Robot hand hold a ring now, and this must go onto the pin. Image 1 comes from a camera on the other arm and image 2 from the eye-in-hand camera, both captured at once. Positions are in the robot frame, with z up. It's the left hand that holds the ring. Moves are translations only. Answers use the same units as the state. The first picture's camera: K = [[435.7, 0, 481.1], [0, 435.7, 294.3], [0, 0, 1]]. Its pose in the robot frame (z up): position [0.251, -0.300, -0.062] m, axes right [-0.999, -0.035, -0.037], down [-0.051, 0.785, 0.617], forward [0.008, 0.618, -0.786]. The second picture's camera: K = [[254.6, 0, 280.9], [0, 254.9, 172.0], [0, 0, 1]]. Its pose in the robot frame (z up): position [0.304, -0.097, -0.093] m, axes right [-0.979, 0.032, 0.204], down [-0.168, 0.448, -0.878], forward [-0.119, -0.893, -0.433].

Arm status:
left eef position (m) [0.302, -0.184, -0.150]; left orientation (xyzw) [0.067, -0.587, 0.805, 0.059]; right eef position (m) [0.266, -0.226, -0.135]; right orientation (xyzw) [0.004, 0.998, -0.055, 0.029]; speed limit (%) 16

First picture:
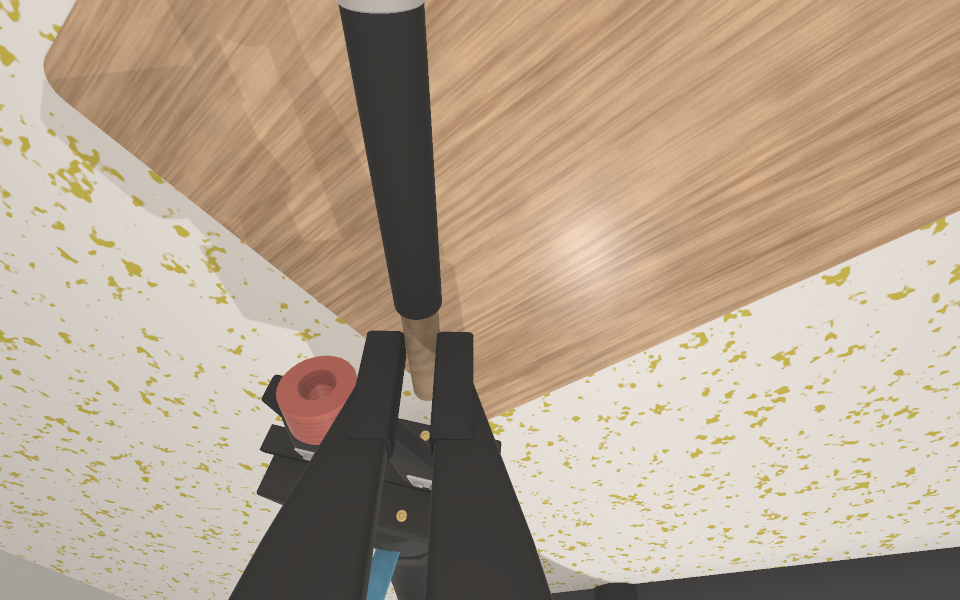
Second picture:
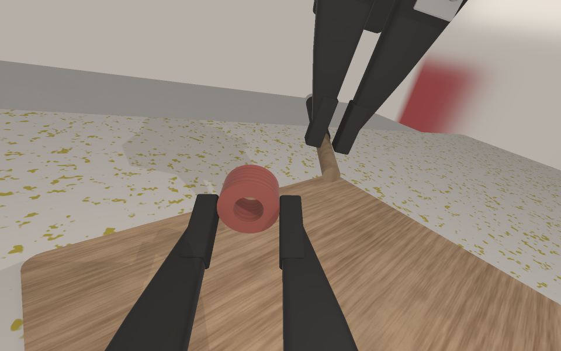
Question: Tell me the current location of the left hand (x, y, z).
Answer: [0.302, -0.184, -0.150]
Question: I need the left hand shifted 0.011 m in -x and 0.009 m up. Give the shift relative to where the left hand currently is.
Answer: [-0.011, 0.000, 0.009]
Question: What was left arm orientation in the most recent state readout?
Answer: [0.067, -0.587, 0.805, 0.059]
